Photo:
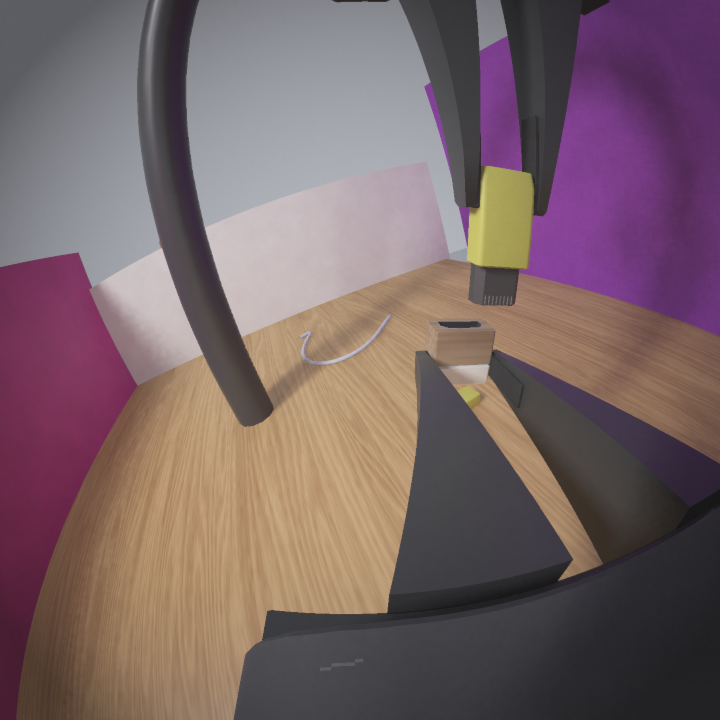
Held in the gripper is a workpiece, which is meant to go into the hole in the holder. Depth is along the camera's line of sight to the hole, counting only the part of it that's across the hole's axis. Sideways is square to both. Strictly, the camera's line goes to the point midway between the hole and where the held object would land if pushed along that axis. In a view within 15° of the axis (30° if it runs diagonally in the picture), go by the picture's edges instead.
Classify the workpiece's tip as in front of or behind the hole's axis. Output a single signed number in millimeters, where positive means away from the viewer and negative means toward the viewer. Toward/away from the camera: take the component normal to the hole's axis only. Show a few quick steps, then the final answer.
Tip at [493, 302], hole at [461, 324]
Gap along the axis ≈ 14.9 mm
Pushed straight in, it lands at [488, 336]
Its miss has a component of 8.2 px toward the viewer
Scale that way ≈ 0.79 px/mm
Offset = 8.2 / 0.79 = 10.4 mm
Final answer: -10.4
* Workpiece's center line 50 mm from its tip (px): [502, 177]
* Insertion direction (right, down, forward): [0.02, 0.89, 0.45]
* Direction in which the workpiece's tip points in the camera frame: [0.02, 0.89, 0.45]
